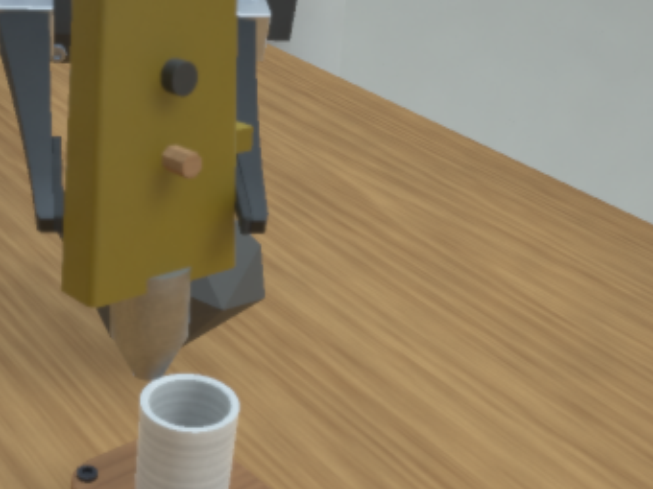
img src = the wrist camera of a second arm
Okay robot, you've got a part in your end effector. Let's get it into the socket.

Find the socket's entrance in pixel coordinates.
(189, 401)
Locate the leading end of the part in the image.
(148, 373)
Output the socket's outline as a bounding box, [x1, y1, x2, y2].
[148, 378, 231, 426]
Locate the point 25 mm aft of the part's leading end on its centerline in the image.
(150, 264)
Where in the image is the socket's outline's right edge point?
(231, 404)
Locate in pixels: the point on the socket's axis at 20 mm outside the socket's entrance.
(196, 325)
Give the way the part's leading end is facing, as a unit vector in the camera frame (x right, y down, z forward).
[-0.02, 0.86, 0.52]
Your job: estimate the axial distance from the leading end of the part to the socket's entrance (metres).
0.010
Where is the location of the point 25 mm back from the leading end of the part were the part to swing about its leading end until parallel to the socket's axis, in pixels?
(154, 269)
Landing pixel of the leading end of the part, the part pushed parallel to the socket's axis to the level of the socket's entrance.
(146, 408)
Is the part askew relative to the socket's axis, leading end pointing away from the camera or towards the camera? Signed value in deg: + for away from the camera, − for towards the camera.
-6
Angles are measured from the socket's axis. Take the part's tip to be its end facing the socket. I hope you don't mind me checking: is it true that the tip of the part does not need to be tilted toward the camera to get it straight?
Yes
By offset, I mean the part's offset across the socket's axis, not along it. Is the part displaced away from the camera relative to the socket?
No
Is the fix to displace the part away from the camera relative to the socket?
Yes
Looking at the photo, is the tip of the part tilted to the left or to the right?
To the right.
